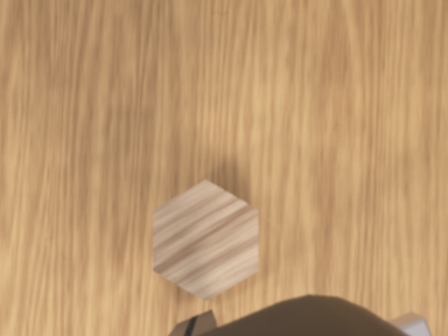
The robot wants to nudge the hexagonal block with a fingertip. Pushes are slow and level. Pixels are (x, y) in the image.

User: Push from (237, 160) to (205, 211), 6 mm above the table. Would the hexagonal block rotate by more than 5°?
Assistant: Yes.
